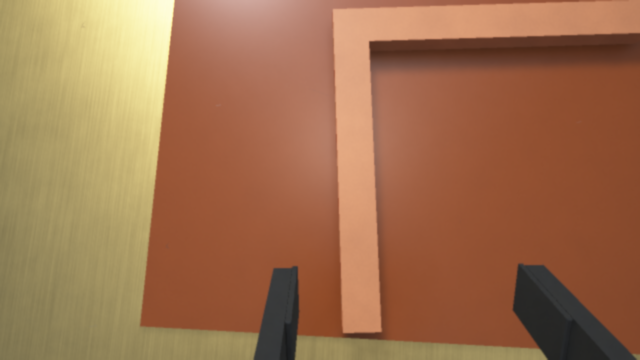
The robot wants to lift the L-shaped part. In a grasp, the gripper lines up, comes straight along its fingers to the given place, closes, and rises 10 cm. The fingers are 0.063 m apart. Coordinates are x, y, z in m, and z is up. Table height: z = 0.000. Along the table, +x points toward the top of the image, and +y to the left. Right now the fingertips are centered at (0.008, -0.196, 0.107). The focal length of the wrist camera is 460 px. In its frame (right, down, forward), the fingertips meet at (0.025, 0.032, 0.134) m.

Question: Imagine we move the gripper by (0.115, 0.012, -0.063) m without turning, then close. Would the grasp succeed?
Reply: No.

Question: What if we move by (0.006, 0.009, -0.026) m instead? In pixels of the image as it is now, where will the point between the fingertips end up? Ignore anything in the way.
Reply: (367, 265)

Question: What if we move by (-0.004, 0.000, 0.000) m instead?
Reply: (406, 300)

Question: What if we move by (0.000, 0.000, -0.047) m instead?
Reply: (385, 277)

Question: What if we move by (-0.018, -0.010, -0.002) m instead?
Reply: (440, 352)

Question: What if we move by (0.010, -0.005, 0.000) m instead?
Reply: (422, 254)

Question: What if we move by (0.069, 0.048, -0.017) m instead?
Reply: (257, 83)

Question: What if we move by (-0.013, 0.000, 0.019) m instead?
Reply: (421, 350)
